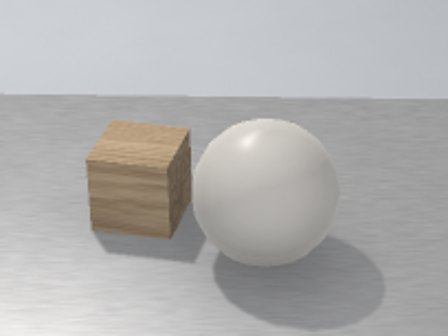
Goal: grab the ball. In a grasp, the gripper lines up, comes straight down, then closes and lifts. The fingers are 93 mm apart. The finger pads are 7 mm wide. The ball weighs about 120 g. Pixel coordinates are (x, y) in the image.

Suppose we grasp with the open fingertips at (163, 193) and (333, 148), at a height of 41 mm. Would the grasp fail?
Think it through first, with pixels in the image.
Way in: clear.
The fingers overlap it by 29 mm from their tips.
Width at the pads: 66 mm
Once gripped, the pads press on it about 20° from head-on.
Weight: about 120 g
Center of mass: (265, 192), 14 mm horizontally from the middle of where it's gripped
The pads can hold that.
Answer: No.
